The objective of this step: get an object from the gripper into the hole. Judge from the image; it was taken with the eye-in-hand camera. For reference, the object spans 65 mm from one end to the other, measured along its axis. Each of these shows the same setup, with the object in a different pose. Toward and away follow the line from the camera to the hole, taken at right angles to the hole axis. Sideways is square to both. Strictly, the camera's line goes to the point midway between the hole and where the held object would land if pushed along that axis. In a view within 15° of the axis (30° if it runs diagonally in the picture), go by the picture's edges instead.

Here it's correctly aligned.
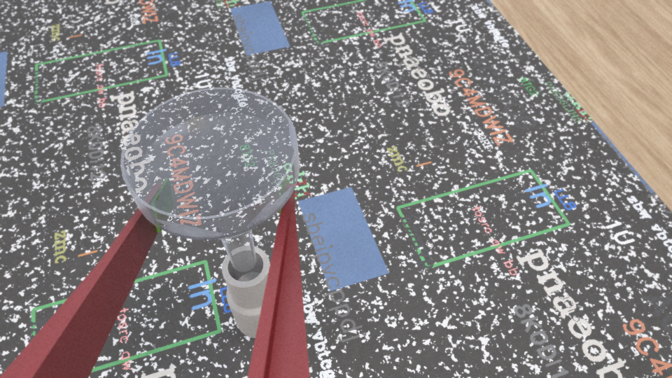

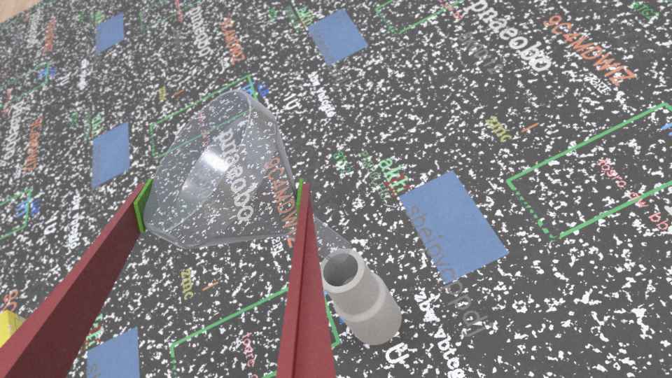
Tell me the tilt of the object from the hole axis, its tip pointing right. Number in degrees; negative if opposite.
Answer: 17.7
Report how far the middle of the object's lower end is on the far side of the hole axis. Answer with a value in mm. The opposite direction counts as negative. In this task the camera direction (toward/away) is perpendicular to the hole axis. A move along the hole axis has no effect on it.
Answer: 2
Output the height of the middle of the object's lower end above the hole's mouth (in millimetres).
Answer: 6 mm

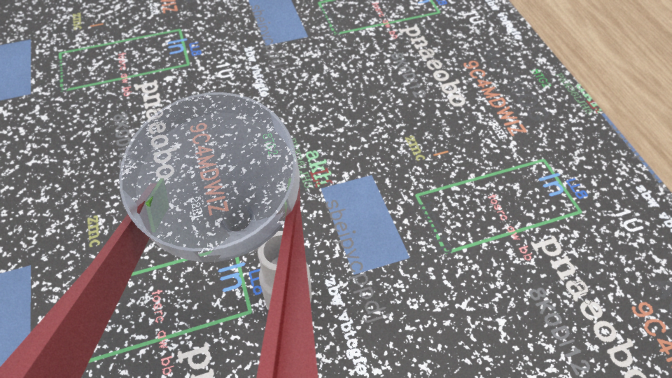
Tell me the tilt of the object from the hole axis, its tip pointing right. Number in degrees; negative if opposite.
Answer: 4.8
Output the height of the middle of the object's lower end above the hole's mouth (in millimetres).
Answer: 10 mm

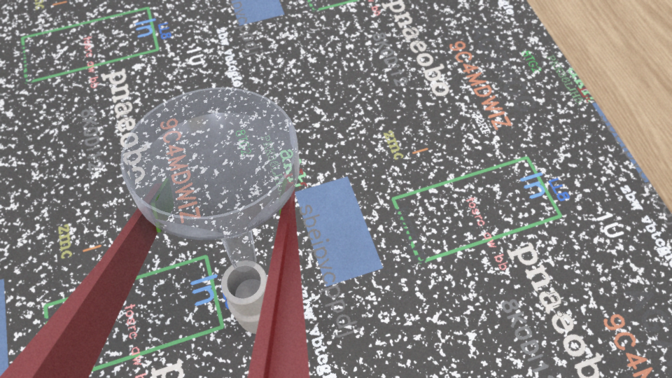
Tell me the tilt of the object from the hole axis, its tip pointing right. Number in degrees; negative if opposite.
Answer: -5.3
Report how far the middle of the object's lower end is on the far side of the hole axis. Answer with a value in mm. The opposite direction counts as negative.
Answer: 2
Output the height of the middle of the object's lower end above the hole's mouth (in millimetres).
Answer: 15 mm
